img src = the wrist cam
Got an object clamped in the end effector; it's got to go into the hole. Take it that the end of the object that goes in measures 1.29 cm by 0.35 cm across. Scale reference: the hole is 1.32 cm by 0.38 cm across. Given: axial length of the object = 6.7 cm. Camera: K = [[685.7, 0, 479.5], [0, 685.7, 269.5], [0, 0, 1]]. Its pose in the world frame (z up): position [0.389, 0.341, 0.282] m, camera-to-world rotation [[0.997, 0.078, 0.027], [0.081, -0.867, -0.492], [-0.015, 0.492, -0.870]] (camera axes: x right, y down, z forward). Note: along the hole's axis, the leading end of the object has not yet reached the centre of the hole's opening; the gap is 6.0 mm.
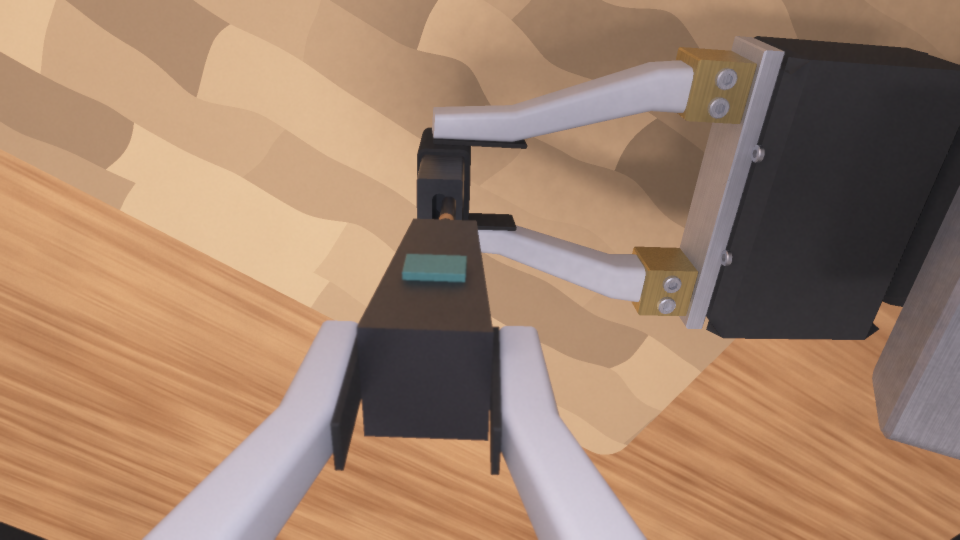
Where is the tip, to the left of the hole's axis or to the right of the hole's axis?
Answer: right
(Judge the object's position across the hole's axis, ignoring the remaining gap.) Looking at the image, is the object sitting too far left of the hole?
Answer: No
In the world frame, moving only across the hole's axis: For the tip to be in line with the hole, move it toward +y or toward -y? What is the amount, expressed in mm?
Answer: -y, 2 mm
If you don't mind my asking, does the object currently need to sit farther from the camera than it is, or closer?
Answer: farther
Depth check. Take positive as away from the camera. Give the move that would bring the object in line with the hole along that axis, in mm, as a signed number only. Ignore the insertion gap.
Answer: +3
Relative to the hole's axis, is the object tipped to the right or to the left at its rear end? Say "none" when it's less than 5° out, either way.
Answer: none
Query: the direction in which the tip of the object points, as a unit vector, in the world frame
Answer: [0.01, 0.00, -1.00]
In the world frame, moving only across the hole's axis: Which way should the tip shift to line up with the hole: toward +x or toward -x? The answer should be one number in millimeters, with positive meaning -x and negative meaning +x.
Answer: 3
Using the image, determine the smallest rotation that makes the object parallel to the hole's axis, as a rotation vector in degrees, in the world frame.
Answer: [0, 1, 0]
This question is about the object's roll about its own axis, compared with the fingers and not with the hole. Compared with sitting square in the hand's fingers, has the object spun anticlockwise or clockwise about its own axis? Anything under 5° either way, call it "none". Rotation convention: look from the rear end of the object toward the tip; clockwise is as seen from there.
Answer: none
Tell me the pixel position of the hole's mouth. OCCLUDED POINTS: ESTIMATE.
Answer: [439, 216]
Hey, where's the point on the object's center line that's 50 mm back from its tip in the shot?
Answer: [433, 330]
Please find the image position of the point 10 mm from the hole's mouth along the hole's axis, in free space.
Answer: [437, 233]
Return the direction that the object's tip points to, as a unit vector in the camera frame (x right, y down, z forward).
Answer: [0.02, -0.49, 0.87]
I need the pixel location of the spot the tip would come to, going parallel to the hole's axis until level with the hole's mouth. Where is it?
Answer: [450, 208]
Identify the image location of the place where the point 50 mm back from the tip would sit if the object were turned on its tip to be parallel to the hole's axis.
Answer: [436, 330]
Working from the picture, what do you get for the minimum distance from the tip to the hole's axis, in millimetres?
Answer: 4 mm
